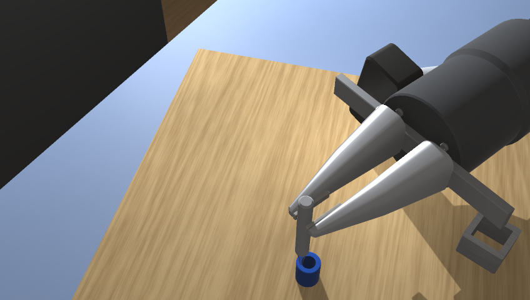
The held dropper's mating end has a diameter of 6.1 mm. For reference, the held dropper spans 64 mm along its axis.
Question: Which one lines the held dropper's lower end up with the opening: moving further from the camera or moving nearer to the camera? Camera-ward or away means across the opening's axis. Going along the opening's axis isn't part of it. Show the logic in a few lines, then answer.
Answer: Tip at (300, 264), opening at (308, 262)
Gap along the axis ≈ 5.1 mm
Pushed straight in, it lands at (300, 268)
Its miss has a component of 7.3 px nearer to the camera
Scale that way ≈ 1.49 px/mm
Offset = 7.3 / 1.49 = 4.9 mm
So: further
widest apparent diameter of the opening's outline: 14 px
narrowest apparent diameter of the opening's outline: 13 px
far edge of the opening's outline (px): (309, 256)
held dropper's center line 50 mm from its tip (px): (304, 217)
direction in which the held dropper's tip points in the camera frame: [0.00, 0.65, 0.76]
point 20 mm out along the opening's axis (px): (310, 244)
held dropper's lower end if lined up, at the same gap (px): (309, 258)
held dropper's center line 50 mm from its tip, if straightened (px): (304, 217)
